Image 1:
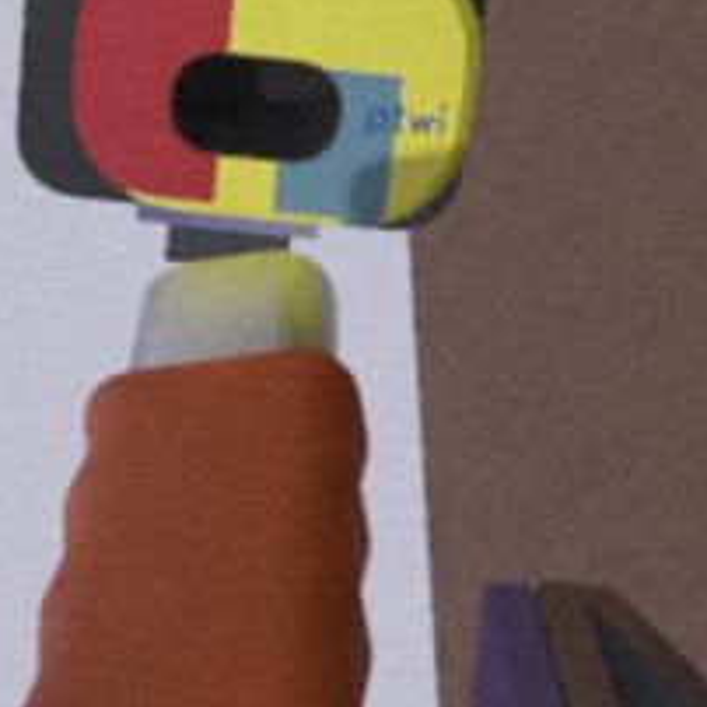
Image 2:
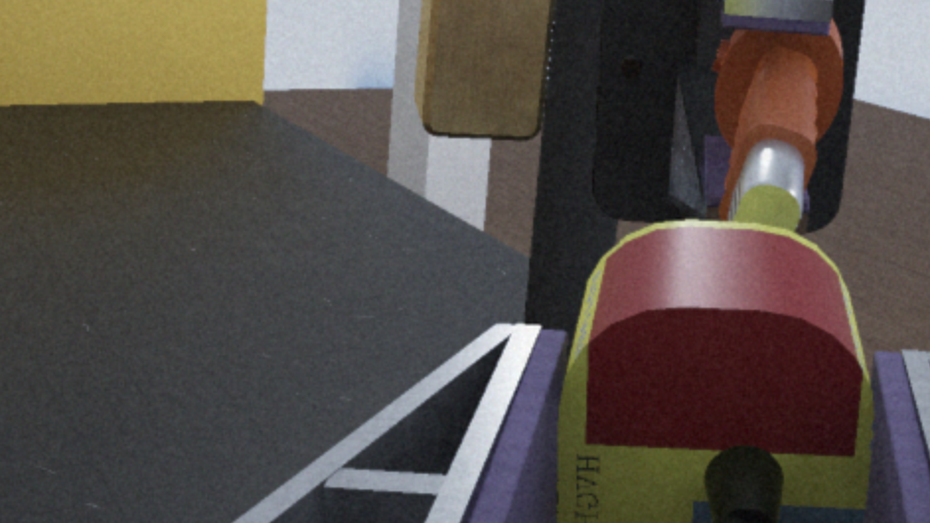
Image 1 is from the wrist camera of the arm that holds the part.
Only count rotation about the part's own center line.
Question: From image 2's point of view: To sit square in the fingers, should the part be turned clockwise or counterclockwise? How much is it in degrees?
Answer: 14 degrees counterclockwise
